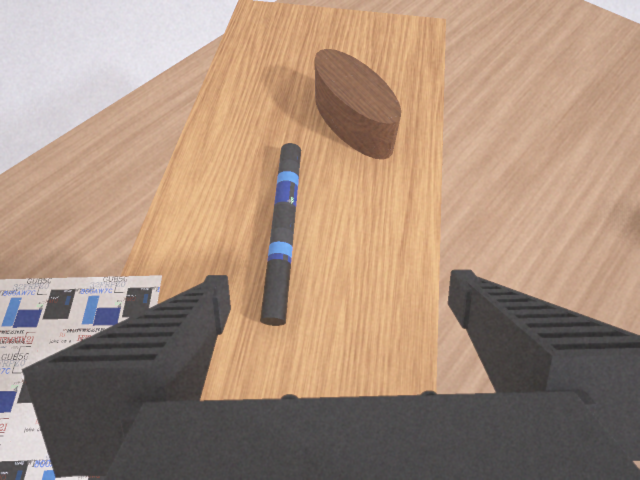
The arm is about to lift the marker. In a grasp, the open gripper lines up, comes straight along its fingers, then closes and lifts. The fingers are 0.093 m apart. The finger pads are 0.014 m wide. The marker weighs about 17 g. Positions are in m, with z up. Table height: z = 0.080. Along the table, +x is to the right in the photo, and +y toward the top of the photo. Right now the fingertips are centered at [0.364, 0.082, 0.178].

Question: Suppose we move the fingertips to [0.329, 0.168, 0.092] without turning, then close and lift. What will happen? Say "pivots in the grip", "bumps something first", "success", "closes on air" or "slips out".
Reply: success
